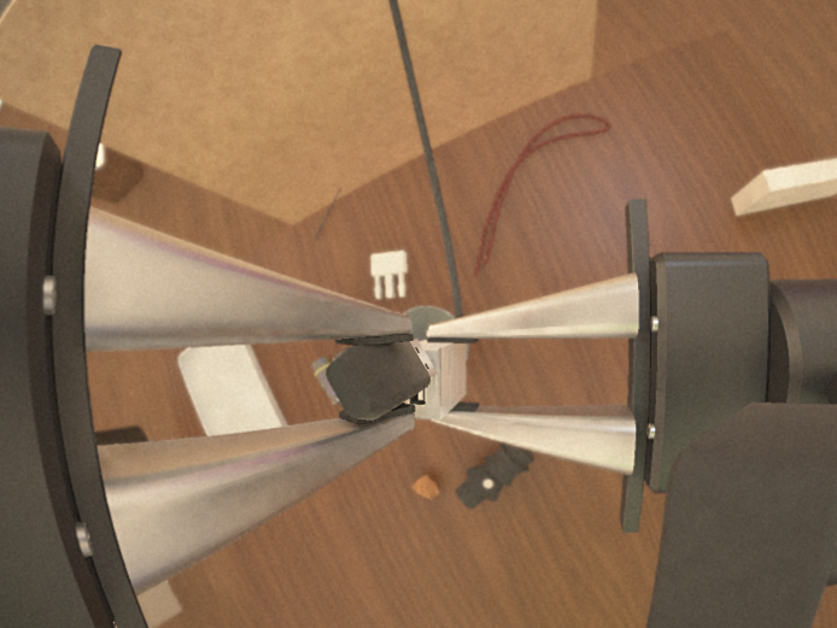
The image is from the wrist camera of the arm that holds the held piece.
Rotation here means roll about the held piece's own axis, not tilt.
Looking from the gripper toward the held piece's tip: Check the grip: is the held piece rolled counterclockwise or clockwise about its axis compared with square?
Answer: Counterclockwise
